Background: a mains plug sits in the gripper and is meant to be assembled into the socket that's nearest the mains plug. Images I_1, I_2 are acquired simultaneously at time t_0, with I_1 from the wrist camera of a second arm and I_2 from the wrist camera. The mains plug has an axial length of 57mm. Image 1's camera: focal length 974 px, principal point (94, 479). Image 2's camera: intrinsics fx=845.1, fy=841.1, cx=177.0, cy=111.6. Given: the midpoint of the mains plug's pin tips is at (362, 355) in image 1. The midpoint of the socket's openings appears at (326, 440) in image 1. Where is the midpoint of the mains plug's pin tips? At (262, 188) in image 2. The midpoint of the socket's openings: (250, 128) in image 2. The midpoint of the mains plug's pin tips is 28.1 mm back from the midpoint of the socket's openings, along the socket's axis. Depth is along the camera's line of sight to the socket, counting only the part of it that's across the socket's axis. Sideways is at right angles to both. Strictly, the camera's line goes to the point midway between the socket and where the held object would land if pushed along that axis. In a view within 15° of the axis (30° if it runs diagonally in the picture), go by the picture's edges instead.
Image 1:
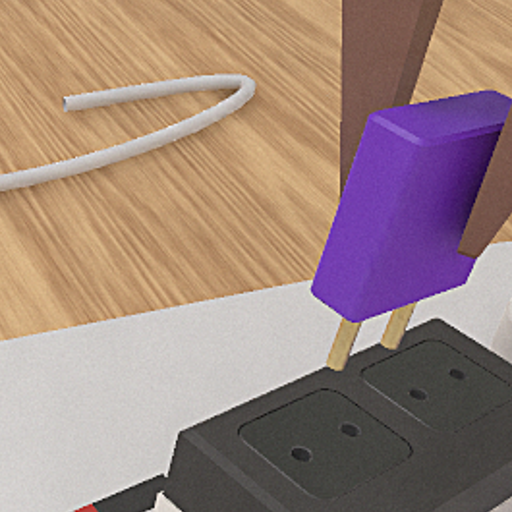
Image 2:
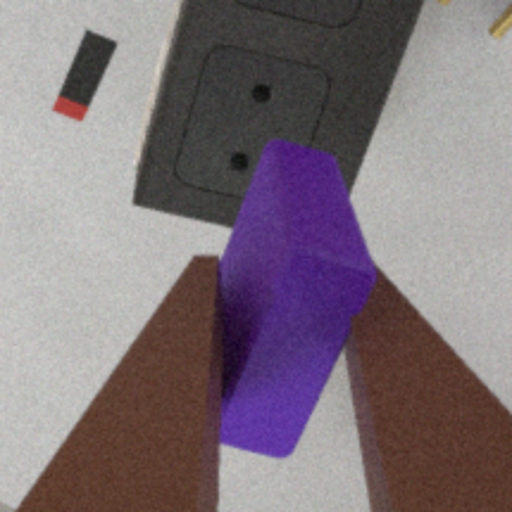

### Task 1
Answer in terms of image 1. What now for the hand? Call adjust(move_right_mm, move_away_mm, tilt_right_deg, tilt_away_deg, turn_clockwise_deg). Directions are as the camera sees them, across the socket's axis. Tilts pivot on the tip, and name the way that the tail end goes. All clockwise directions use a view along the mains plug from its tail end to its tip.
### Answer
adjust(-0.3, 2.1, 0, 0, -3)
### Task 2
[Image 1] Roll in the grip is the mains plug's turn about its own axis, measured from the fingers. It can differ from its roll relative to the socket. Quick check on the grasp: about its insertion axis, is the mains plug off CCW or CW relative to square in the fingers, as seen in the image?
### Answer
CW
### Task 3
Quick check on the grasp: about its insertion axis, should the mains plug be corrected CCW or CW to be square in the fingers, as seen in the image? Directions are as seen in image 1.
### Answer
CCW
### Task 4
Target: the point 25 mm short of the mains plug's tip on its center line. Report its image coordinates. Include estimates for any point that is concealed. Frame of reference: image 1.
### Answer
(400, 260)
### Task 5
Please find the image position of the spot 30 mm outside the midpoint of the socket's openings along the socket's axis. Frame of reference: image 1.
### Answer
(365, 343)
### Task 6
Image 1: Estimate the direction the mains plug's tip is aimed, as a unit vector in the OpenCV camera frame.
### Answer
[-0.14, 0.73, 0.67]
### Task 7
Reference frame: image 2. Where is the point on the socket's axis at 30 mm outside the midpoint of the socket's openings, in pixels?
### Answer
(259, 184)
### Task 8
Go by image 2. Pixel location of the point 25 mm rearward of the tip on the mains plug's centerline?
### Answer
(272, 250)
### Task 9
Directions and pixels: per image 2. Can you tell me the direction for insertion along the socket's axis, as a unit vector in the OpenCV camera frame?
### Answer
[0.02, -0.38, 0.92]
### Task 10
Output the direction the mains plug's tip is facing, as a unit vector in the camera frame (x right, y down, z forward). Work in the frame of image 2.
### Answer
[0.02, -0.38, 0.92]
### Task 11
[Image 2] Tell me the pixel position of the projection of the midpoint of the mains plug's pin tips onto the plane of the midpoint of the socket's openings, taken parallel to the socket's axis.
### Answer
(253, 136)
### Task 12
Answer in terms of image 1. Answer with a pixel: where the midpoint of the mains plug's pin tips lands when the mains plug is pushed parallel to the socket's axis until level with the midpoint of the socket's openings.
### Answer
(325, 446)
